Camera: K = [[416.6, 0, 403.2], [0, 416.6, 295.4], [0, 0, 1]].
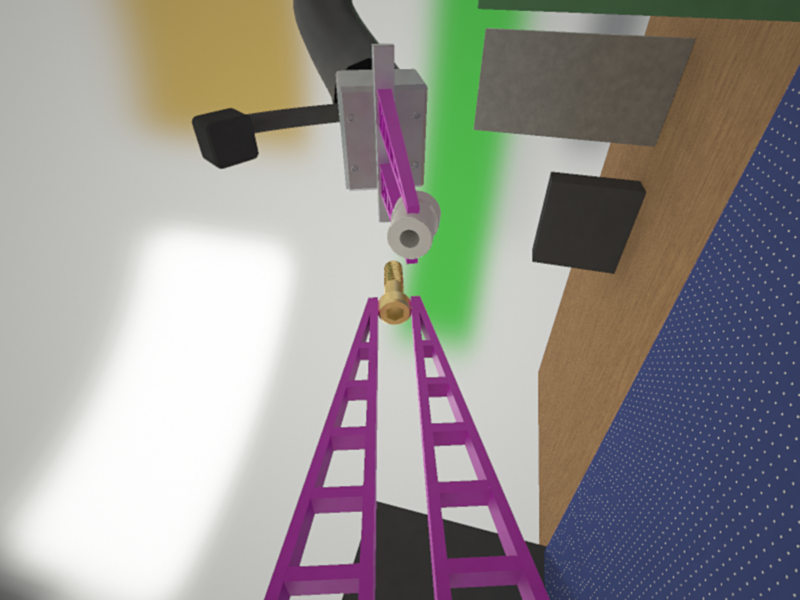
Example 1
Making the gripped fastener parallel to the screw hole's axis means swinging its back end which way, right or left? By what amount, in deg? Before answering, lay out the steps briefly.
Tip at (393, 267)
30 mm back along its center line: (394, 312)
If it were straight, that would be at (379, 308)
The difference has a component of 16.0 px right
At about 2.75 px/mm, that's 16.0 / 2.75 = 5.8 mm
Its back end leans asin(5.8 / 30) = 11° that way, so its tip points left
=> left, 11°
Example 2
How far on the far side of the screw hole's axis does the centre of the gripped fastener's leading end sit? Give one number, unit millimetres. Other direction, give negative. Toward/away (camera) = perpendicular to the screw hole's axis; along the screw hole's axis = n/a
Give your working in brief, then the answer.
Tip at (393, 267), screw hole at (409, 238)
Gap along the axis ≈ 17.9 mm
Pushed straight in, it lands at (399, 248)
Its miss has a component of 12.2 px to the far side
Scale that way ≈ 1.96 px/mm
Offset = 12.2 / 1.96 = 6.2 mm
=> 6.2
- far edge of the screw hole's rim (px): (406, 247)
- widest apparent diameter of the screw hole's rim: 20 px
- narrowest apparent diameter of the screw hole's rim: 18 px
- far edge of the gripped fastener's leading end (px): (390, 275)
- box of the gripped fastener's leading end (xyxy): [384, 260, 402, 275]
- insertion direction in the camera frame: [0.15, -0.55, 0.82]
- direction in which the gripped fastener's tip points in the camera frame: [-0.04, -0.60, 0.80]
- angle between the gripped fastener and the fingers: 0°
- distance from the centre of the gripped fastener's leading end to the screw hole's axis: 6.8 mm
